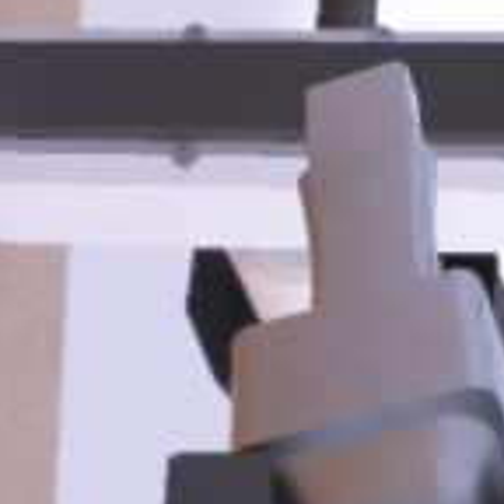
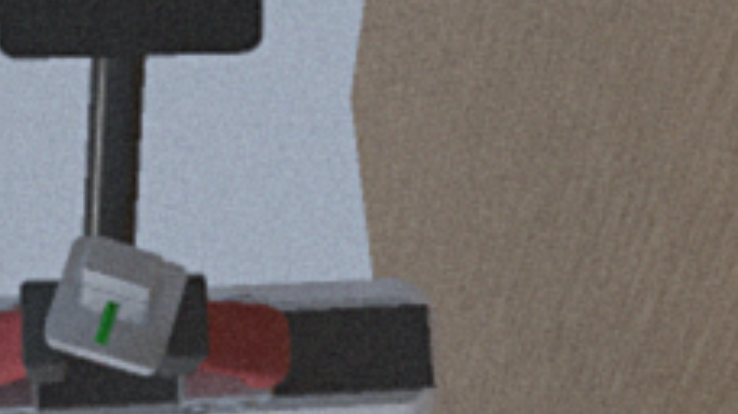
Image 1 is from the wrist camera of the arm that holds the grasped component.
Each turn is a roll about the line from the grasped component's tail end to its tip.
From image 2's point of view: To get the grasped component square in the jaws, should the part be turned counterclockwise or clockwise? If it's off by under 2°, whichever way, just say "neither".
counterclockwise

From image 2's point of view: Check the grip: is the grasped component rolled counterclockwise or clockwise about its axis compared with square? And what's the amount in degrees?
clockwise, 19.4°
